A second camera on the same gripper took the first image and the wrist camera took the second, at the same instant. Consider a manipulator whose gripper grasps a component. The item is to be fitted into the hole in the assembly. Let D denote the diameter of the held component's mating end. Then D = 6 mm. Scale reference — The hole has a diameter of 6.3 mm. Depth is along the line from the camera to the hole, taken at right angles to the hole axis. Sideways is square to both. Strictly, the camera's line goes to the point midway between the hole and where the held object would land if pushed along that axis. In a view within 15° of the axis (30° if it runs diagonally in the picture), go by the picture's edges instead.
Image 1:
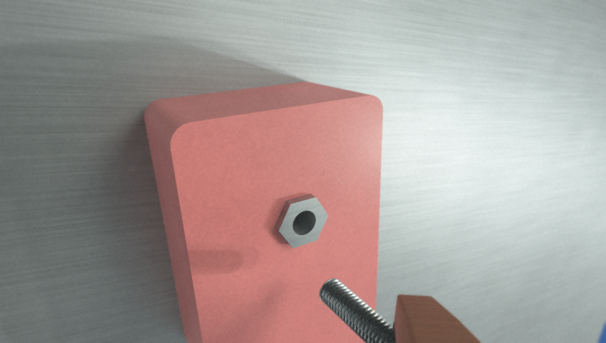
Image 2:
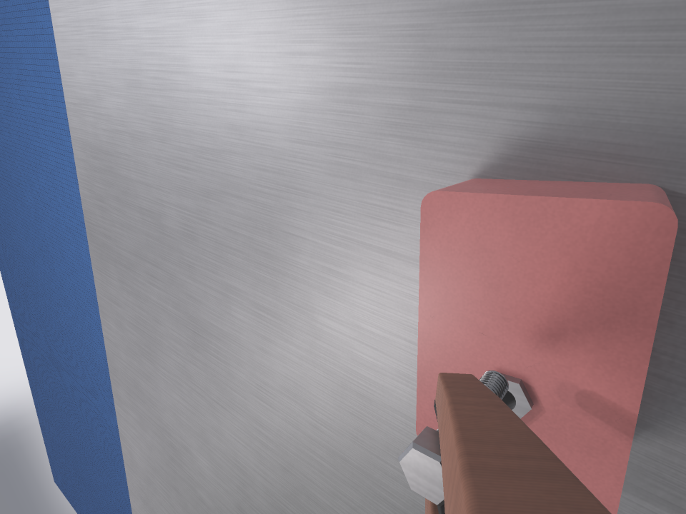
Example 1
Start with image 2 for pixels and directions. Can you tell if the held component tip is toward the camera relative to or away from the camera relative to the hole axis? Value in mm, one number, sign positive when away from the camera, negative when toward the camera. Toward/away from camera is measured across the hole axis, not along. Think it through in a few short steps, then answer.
Image 2: leading end at [495, 382], hole at [502, 399]
Image 1: leading end at [329, 289], hole at [304, 223]
Let g be the gap along the axis, d the offset away from image 2's camera, and s the offset to the right in image 2
s ≈ -3.0 mm
In image 2 it looks -2.5 mm out along the axis: 0.6 g + 0.8 d + 0.02 s = -2.5
In image 1 it looks 13.5 mm out along the axis: 0.64 g - 0.41 d - 0.65 s = 13.5
Solving: g = 10.9 mm, d = -11.2 mm
So: -11.2
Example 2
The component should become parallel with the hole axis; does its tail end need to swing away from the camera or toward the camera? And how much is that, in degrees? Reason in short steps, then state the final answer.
If it were straight, the component would be seen about 35° from end-on
It's seen about 35° from end-on
Its tail end leans 35 - 35 = 0°
So: 0°
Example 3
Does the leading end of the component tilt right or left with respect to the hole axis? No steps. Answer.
right
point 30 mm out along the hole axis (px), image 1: [390, 292]
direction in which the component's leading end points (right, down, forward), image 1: [-0.55, -0.31, 0.77]
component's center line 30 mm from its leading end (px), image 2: [433, 464]
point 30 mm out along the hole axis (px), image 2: [461, 483]
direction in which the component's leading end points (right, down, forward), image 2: [0.63, -0.20, 0.75]
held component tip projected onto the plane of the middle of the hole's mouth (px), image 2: [508, 359]
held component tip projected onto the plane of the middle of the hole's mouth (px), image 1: [304, 265]
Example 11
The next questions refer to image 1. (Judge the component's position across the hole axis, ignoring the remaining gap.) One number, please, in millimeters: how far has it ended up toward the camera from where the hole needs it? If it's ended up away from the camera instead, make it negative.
-8.9 mm
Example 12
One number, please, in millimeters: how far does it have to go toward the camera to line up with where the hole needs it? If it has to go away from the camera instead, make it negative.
+8.9 mm
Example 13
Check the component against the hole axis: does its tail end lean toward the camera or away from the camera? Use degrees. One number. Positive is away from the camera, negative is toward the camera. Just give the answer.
4
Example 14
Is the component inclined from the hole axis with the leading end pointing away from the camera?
no
